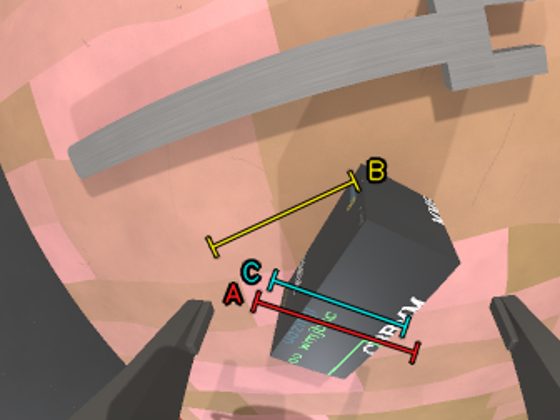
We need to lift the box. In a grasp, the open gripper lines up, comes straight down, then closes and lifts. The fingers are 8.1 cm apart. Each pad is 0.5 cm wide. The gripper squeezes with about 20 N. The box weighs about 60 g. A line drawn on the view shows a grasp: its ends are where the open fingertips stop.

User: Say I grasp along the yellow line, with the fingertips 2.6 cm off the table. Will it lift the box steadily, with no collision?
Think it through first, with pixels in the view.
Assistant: Open fingertips: (212, 247) and (354, 181)
Way in: a finger hits the box at (366, 219).
Answer: No.
